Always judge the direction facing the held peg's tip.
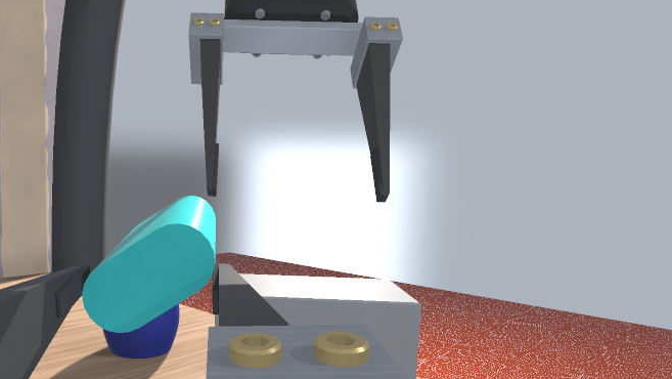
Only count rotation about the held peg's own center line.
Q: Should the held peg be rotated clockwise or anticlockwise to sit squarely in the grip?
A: anticlockwise
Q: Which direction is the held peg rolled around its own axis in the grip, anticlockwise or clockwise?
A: clockwise
